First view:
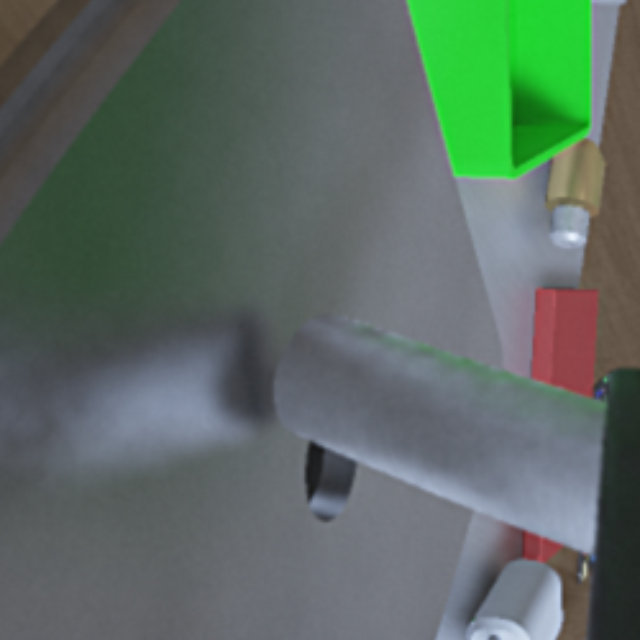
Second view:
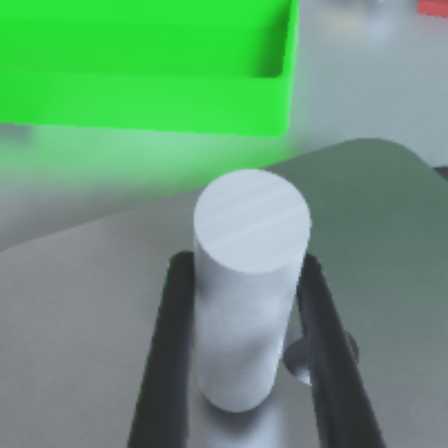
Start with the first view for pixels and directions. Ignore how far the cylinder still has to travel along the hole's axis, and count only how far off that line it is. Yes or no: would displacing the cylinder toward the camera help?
No
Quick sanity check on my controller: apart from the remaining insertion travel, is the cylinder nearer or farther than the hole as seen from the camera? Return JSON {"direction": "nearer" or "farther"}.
{"direction": "nearer"}
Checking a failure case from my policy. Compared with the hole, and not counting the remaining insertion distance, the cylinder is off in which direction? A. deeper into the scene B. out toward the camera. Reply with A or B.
B
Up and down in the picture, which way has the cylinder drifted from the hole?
Up
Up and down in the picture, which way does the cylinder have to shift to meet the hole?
Down
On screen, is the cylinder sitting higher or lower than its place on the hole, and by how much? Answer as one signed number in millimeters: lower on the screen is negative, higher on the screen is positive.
+11.1 mm
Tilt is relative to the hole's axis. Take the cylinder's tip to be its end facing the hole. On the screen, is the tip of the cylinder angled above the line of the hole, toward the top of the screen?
Yes
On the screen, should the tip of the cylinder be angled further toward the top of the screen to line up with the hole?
No
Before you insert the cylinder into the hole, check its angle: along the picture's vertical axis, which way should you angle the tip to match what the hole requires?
Down
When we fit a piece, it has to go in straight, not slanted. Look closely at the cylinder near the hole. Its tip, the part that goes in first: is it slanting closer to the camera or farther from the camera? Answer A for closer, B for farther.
B
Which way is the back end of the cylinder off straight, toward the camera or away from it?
Toward the camera, by 14°.
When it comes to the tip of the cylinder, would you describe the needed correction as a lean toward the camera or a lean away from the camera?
Toward
